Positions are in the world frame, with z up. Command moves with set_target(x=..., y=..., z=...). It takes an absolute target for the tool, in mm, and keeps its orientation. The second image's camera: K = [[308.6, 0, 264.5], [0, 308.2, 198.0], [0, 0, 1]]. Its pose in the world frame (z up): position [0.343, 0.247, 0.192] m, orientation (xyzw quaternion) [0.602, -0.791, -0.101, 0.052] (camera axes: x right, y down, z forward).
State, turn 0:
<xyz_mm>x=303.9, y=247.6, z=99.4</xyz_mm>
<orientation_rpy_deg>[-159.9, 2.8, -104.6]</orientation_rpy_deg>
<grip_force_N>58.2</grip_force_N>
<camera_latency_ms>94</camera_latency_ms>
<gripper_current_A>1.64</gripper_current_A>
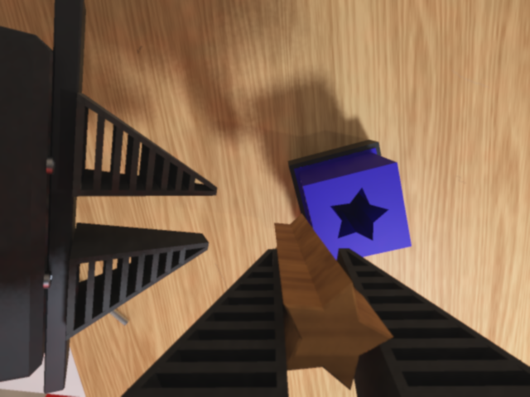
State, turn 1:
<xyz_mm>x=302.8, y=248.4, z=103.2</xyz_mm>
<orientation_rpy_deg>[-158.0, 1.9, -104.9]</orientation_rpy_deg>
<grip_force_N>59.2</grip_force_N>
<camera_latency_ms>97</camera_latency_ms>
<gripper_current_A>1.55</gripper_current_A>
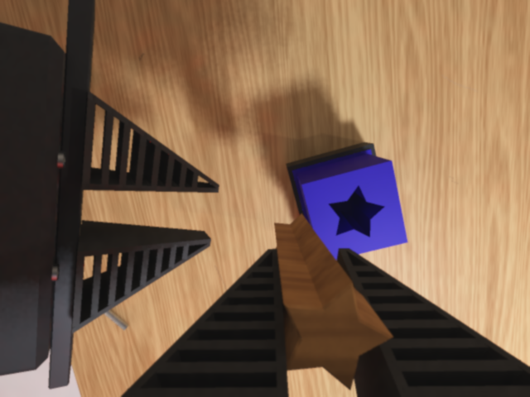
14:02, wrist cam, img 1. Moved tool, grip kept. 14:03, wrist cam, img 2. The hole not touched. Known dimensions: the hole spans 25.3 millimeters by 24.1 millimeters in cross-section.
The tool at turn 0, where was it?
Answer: x=303.9, y=247.6, z=99.4
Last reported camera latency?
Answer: 97 ms
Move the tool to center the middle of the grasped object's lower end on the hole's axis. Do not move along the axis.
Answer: set_target(x=303.0, y=219.4, z=103.2)
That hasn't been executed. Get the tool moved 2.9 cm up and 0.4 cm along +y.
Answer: set_target(x=302.8, y=252.4, z=132.2)
